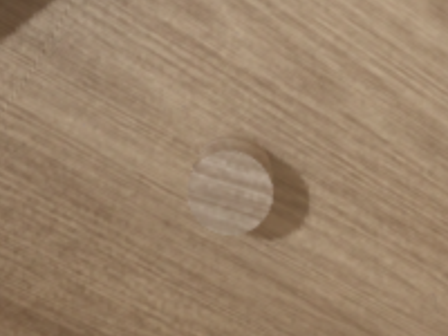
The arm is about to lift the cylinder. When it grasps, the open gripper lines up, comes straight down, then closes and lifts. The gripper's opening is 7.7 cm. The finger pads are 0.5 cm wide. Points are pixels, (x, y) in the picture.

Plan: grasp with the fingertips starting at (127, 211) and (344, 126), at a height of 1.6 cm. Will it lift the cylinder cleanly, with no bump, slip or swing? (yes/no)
yes
